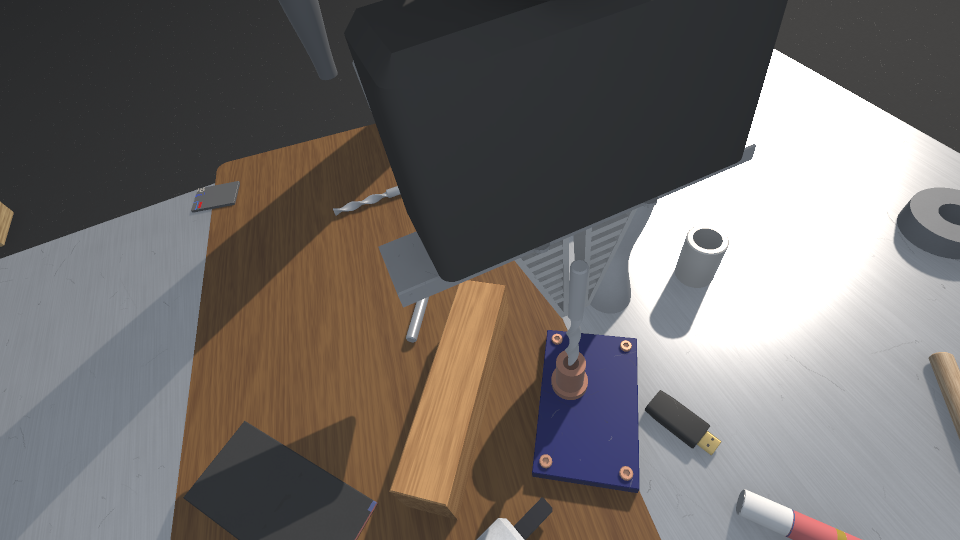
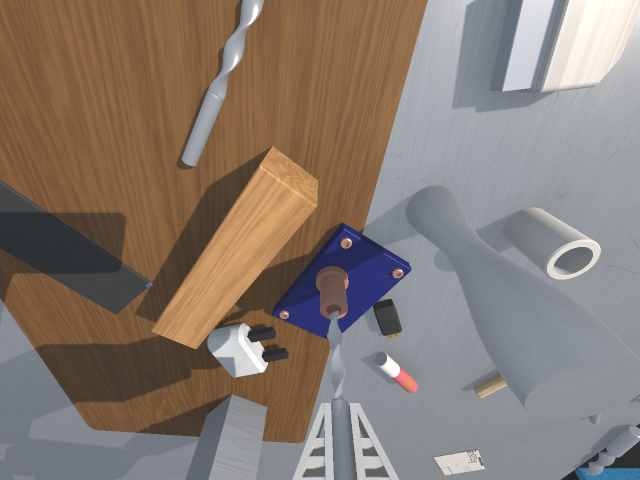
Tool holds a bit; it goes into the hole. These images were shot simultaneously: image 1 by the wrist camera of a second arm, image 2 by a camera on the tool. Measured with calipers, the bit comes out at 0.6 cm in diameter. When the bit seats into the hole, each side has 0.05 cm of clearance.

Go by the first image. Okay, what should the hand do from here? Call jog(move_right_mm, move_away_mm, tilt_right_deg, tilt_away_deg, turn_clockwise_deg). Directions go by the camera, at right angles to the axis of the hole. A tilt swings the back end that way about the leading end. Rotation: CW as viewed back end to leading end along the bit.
jog(0.0, 0.0, 0, 0, 0)
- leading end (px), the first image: (571, 359)
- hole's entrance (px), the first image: (571, 362)
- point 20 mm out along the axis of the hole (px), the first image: (572, 341)
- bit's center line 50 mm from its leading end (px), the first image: (576, 297)
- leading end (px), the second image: (334, 314)
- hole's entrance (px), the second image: (333, 309)
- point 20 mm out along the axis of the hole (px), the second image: (336, 347)
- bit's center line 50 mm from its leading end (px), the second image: (341, 446)
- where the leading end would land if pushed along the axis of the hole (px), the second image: (333, 309)
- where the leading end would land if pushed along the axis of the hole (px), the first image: (571, 362)
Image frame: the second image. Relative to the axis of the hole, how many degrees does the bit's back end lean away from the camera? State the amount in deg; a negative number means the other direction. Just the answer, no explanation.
+0.3
